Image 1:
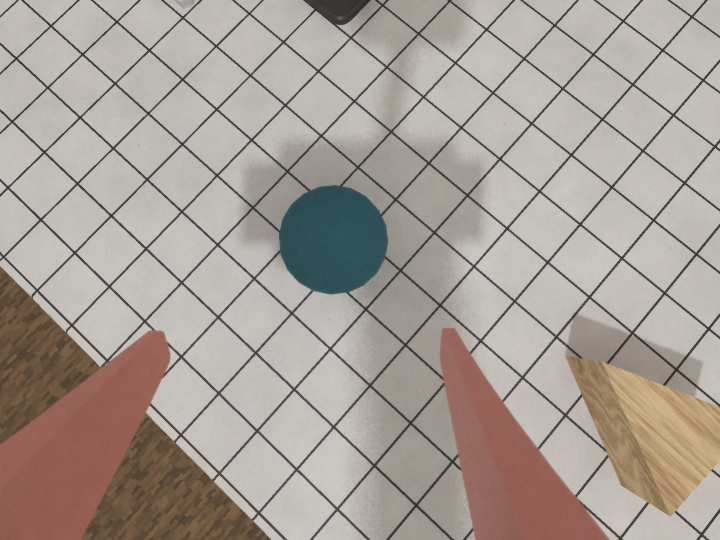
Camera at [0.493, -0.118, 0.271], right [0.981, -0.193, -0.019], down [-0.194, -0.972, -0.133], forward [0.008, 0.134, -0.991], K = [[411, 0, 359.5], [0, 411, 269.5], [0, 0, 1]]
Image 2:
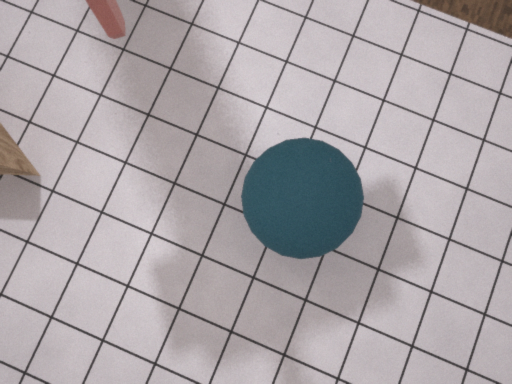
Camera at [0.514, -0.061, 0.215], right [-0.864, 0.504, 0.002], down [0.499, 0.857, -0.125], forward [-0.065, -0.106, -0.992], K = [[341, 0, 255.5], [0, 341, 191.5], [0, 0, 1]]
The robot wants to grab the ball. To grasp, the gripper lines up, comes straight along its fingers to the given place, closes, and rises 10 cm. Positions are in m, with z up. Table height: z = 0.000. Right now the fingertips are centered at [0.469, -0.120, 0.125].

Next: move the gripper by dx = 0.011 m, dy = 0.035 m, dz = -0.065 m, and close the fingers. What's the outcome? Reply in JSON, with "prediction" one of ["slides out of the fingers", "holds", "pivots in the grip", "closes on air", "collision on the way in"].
{"prediction": "closes on air"}

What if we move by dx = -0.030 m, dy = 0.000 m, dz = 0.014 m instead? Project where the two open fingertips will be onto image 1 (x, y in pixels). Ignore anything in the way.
[53, 363] and [355, 362]

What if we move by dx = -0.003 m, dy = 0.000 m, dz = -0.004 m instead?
[163, 344] and [428, 342]

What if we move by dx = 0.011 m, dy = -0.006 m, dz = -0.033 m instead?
[230, 349] and [454, 347]

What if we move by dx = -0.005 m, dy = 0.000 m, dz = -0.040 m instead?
[200, 341] and [414, 340]
